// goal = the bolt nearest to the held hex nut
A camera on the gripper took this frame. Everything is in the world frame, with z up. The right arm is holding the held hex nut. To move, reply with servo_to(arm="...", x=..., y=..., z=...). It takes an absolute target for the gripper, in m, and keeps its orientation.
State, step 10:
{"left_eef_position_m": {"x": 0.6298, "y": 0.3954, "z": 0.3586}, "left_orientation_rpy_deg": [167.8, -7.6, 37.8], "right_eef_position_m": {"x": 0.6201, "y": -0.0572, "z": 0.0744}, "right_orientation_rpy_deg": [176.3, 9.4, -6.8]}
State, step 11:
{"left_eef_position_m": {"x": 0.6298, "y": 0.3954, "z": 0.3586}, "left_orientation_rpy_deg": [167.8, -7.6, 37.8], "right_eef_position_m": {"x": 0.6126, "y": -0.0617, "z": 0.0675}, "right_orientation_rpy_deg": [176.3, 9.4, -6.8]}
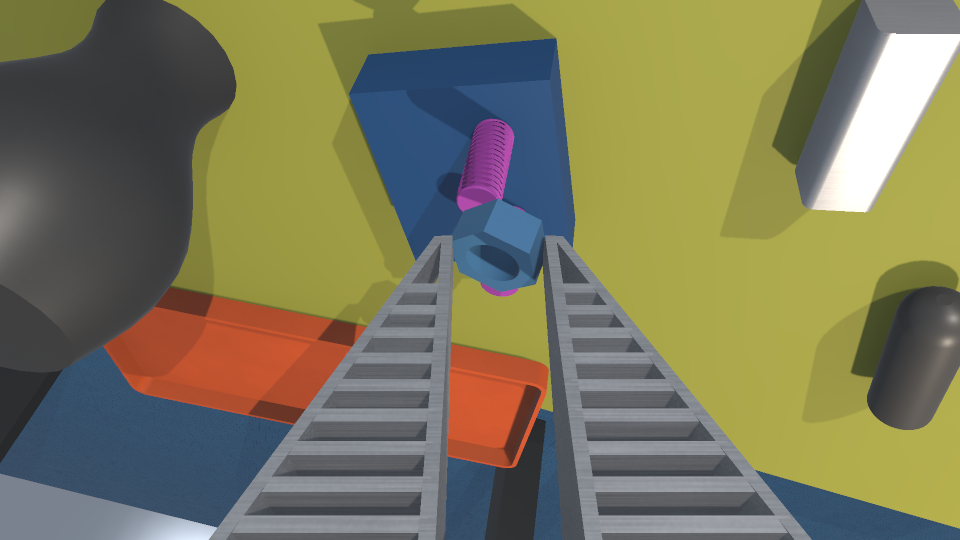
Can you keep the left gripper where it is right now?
servo_to(arm="left", x=0.6298, y=0.3954, z=0.3586)
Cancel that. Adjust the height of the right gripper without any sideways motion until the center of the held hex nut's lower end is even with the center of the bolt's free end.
servo_to(arm="right", x=0.6126, y=-0.0617, z=0.0546)
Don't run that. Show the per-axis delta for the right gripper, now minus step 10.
{"x": -0.0075, "y": -0.0045, "z": -0.0069}
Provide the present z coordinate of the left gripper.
0.3586 m
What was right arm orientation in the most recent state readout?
[176.3, 9.4, -6.8]
